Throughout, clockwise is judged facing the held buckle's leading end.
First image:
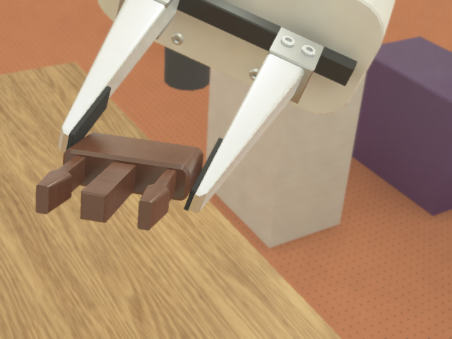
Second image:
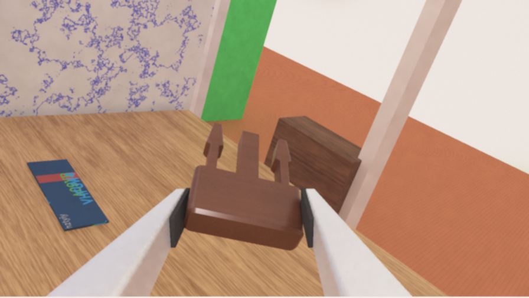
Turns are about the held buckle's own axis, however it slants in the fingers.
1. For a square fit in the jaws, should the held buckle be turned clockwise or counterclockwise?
clockwise

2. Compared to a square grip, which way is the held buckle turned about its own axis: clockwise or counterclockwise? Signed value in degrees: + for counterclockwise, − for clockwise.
17
